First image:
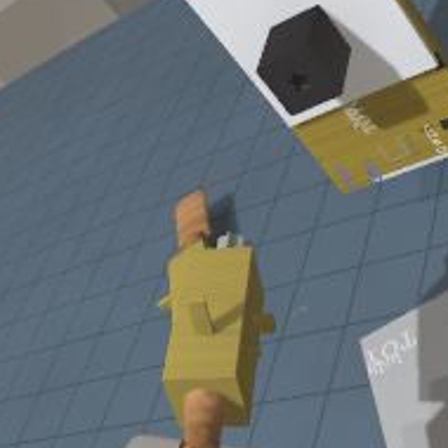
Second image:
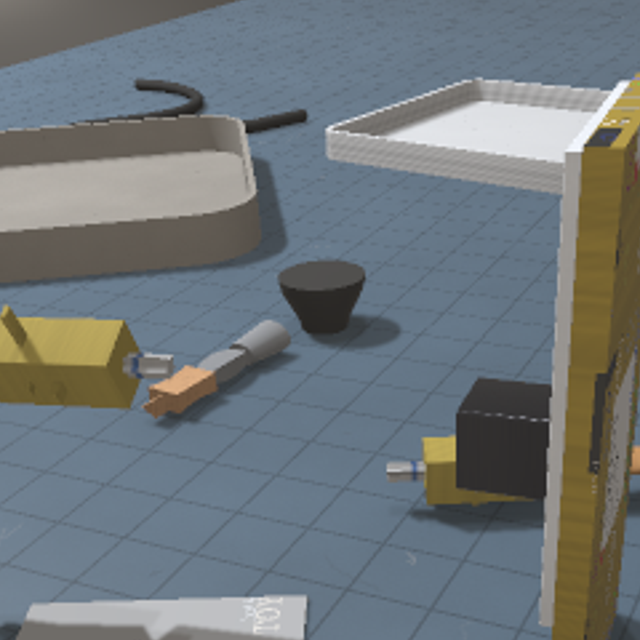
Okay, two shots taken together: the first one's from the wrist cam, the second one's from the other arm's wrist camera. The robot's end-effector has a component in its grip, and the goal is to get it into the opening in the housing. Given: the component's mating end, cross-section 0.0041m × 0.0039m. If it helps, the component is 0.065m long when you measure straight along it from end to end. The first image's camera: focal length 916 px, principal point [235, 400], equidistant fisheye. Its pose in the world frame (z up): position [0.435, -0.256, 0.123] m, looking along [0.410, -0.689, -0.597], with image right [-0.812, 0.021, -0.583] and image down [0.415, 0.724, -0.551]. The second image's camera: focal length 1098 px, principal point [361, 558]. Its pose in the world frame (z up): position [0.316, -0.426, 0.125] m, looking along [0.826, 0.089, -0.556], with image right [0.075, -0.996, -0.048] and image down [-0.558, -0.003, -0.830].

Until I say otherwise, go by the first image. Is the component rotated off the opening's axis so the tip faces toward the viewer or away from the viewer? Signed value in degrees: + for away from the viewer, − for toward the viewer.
3
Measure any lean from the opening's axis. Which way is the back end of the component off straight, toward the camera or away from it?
Toward the camera, by 3°.
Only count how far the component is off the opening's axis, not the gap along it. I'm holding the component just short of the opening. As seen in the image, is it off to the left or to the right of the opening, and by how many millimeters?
To the left, 4 mm
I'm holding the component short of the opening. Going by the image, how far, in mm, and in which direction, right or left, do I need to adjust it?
4 mm, right
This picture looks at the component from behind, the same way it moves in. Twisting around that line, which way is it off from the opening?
Clockwise.
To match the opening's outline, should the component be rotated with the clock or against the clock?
against
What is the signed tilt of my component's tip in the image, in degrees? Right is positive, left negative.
-5°
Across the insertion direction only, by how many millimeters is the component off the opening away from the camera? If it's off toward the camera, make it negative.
-4 mm
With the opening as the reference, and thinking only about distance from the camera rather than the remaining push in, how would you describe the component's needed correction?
Further from the camera
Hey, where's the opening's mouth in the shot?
[299, 81]
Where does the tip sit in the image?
[231, 239]
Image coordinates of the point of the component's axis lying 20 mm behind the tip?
[217, 331]
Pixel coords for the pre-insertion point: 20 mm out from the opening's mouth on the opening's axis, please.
[283, 141]
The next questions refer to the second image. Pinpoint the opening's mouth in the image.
[467, 432]
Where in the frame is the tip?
[170, 366]
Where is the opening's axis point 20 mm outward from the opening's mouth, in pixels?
[348, 418]
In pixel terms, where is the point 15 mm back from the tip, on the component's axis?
[90, 363]
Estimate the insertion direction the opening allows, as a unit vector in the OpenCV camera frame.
[0.94, 0.15, -0.31]
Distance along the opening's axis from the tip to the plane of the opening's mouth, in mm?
52 mm
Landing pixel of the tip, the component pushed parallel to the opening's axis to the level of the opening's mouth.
[468, 400]
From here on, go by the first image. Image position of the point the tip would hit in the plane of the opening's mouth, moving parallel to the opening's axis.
[283, 62]
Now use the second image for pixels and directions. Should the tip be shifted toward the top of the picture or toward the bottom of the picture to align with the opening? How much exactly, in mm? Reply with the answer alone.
5 mm down
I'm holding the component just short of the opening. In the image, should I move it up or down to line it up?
down
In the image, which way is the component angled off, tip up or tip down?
Tip up
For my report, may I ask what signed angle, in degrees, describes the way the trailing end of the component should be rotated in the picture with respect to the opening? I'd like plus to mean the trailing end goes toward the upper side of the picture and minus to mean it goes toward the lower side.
+4°
